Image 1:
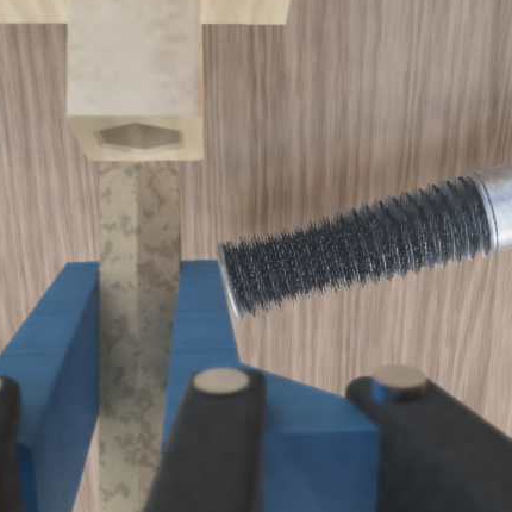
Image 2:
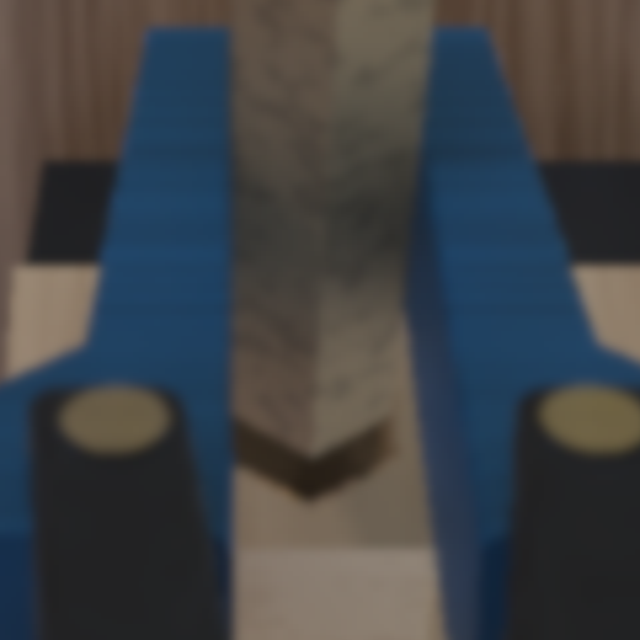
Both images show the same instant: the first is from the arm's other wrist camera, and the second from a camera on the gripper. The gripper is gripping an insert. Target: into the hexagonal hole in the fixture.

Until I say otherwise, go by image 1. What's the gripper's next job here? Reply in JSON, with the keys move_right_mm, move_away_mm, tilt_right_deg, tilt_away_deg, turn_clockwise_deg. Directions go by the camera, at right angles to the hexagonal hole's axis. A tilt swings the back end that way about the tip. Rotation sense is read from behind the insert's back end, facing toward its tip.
{"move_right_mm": 0.0, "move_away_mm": 0.0, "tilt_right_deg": 0, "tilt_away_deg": 0, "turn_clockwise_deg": 0}
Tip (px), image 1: [140, 174]
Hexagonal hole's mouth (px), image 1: [140, 139]
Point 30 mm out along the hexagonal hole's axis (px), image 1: [141, 362]
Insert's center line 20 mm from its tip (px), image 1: [141, 322]
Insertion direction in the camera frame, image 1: [-0.03, -0.99, 0.14]
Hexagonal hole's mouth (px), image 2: [308, 411]
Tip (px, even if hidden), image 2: [310, 376]
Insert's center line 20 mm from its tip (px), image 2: [318, 211]
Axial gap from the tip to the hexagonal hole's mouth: 0.0048 m
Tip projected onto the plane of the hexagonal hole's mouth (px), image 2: [308, 411]
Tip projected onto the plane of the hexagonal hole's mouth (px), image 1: [140, 139]
